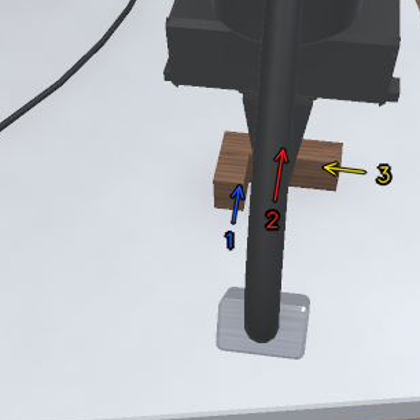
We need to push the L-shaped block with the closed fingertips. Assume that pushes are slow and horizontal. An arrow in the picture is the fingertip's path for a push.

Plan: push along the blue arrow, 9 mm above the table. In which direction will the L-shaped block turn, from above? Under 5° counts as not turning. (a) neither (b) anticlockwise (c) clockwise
c
